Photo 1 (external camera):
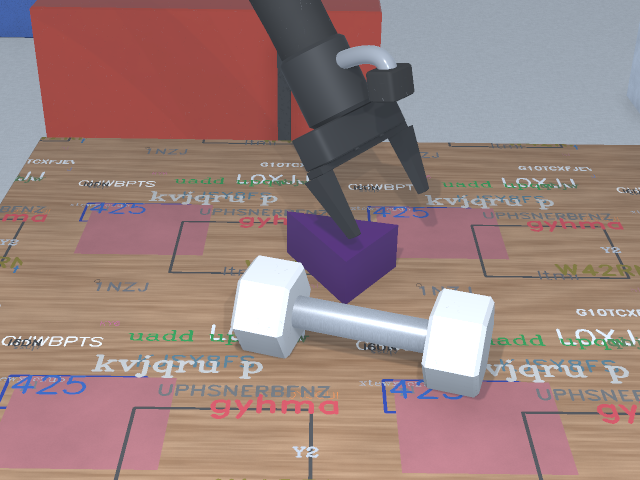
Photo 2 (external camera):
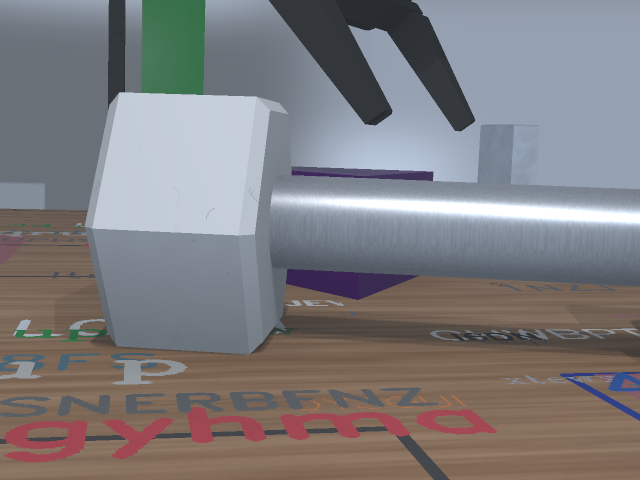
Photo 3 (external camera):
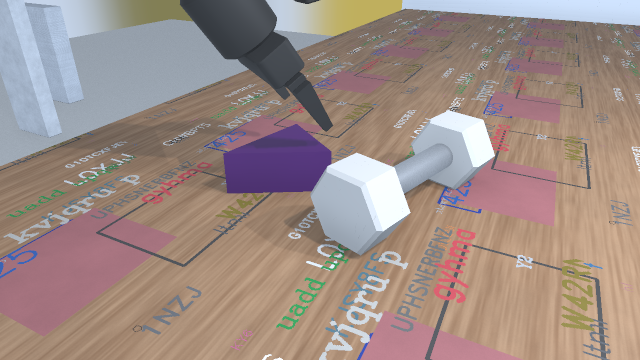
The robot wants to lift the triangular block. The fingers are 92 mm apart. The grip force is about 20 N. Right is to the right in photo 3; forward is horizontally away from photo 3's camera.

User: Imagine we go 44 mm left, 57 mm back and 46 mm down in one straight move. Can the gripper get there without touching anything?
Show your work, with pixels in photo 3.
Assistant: Path of the gripper's tip: (305, 111) to (255, 180)
Height above the table: 59 mm to 13 mm
Nothing is in the way.
Answer: Yes.
